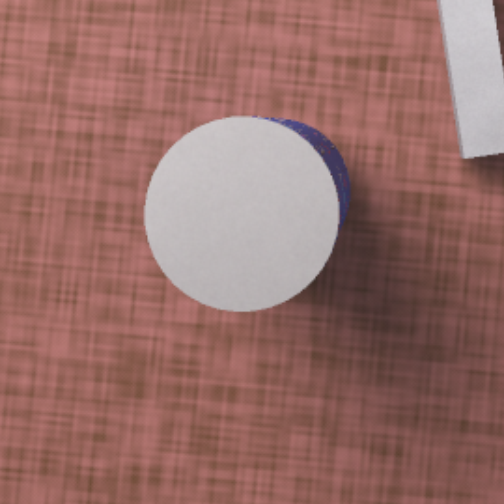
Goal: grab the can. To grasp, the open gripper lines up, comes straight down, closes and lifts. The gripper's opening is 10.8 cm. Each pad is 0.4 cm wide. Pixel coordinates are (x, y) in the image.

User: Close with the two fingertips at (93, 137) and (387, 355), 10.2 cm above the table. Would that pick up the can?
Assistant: Yes.
